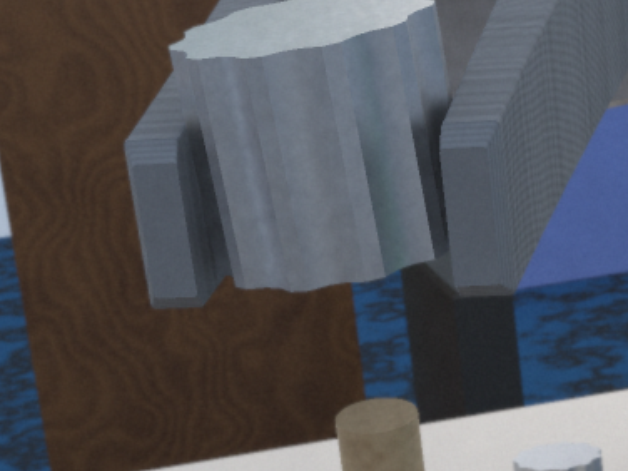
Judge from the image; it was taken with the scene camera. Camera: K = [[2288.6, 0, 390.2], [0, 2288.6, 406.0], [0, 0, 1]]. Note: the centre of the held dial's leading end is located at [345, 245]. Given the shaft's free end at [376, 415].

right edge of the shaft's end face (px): [417, 410]
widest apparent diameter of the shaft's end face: 82 px
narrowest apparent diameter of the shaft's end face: 34 px
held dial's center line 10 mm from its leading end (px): [323, 131]
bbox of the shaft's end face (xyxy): [335, 398, 417, 433]
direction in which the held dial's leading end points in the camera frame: [0.18, 0.92, 0.36]
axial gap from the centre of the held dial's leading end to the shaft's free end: 16.6 mm
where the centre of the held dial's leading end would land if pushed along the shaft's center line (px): [368, 422]
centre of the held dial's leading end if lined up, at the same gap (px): [353, 238]
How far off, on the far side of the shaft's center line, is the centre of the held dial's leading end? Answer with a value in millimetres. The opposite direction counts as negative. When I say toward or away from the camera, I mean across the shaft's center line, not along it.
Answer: -1.3
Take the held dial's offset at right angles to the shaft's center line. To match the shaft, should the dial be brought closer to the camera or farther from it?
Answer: Farther
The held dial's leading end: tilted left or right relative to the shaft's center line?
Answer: right
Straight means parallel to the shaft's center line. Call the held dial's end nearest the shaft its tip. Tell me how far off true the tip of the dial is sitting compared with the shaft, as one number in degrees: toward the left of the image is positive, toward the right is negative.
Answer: -4°
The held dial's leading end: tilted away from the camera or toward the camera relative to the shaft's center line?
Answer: toward
